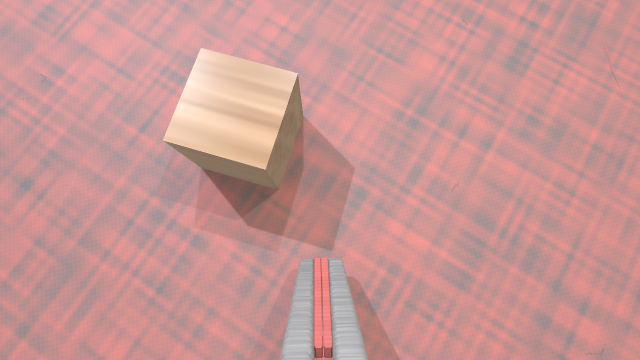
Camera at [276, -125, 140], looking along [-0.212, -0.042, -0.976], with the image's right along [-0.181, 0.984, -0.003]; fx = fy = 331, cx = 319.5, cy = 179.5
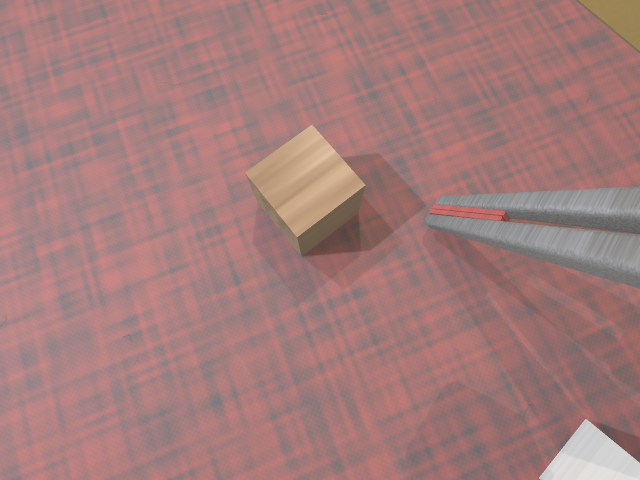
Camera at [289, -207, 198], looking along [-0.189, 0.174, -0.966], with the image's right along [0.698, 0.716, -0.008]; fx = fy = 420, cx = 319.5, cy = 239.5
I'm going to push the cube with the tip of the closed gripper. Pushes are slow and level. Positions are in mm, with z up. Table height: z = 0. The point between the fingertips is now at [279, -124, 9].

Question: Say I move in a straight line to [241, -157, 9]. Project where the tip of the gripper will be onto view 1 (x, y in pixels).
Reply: [260, 153]

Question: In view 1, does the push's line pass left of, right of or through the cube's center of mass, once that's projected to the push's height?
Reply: Through it

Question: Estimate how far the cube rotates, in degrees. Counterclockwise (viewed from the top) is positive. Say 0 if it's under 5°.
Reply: 0

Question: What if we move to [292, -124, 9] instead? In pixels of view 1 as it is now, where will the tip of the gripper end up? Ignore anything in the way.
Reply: [315, 296]
